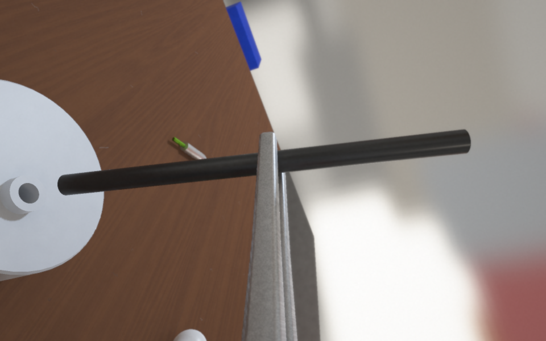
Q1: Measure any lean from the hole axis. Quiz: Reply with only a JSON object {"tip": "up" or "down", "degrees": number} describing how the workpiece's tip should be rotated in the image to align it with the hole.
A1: {"tip": "down", "degrees": 9}
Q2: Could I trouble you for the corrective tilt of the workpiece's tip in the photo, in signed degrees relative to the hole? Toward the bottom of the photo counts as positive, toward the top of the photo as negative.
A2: +9°
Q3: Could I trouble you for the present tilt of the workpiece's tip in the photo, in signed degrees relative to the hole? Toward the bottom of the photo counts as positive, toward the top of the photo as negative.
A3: -9°
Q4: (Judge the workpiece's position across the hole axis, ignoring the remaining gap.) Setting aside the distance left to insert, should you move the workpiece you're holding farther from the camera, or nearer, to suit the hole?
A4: Nearer
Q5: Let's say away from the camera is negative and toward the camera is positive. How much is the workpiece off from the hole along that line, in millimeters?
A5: -0.8 mm
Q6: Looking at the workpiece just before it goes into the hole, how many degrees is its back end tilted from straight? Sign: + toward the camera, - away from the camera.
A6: -5°
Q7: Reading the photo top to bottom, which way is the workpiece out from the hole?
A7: Toward the bottom
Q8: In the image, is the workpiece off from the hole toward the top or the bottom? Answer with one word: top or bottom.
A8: bottom
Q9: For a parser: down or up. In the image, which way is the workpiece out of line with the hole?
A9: down
